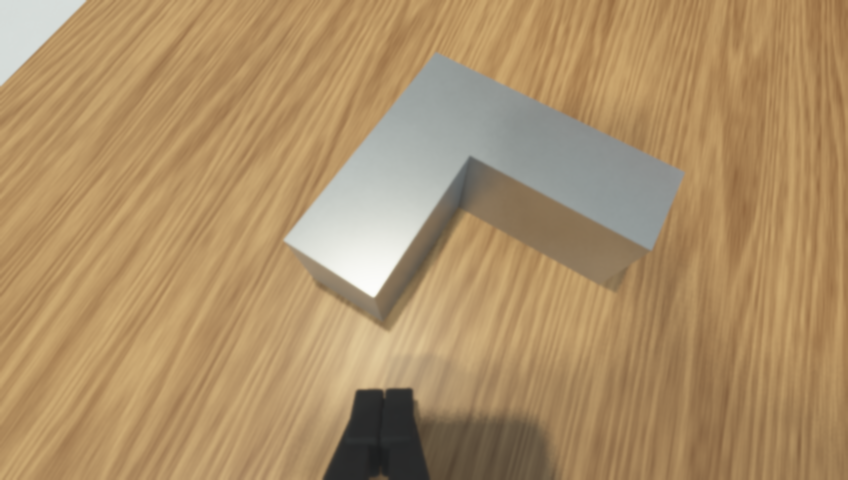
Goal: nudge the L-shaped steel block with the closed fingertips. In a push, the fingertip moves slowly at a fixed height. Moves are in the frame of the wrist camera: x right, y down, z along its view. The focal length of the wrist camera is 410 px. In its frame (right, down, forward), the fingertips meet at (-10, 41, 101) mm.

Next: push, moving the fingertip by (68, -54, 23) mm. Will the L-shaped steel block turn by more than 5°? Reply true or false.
true

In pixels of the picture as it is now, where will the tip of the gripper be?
(615, 196)
